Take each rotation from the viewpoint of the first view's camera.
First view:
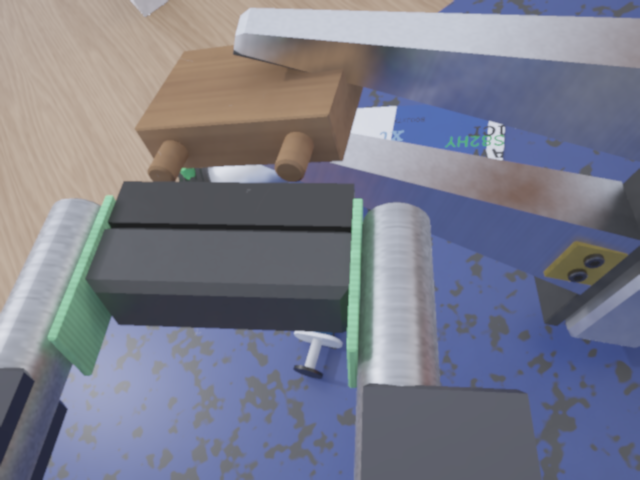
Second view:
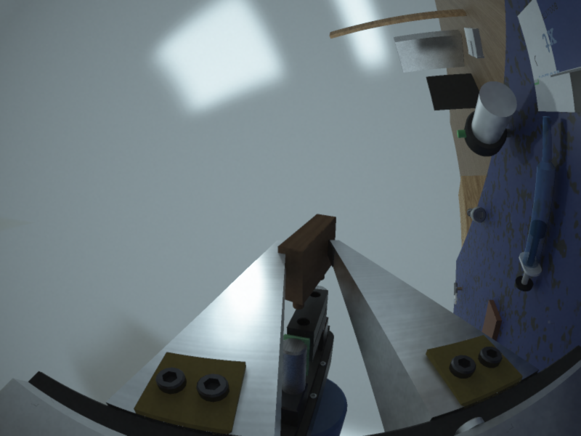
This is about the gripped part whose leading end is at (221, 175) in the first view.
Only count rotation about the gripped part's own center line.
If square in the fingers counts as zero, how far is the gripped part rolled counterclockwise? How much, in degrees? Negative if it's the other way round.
28
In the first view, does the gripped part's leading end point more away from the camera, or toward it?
Toward
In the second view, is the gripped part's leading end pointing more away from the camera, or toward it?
Away
